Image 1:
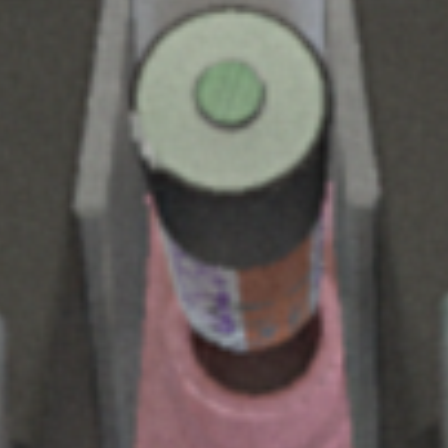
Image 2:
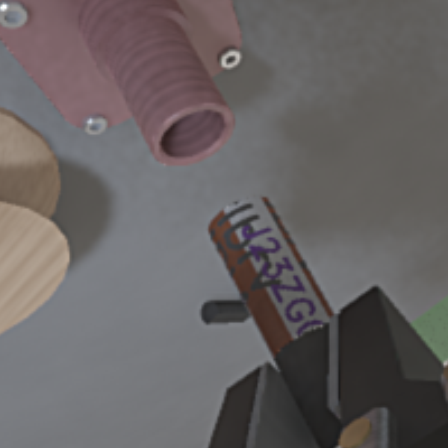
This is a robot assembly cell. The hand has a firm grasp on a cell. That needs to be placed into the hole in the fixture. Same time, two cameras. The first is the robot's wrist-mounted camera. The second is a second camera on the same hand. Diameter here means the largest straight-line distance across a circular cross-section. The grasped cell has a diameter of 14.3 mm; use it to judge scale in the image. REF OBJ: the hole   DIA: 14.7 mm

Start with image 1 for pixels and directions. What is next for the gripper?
It's lined up and straight, so push it straight in.
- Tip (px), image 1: (248, 273)
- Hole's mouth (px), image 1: (255, 324)
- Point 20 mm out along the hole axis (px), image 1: (249, 279)
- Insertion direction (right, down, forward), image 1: [0.04, 0.47, 0.88]
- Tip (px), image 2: (239, 217)
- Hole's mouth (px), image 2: (194, 137)
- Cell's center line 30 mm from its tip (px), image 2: (308, 343)
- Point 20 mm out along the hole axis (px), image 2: (235, 210)
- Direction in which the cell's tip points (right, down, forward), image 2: [-0.48, -0.81, 0.34]
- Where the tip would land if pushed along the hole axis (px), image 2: (195, 137)
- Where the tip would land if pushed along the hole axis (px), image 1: (254, 322)
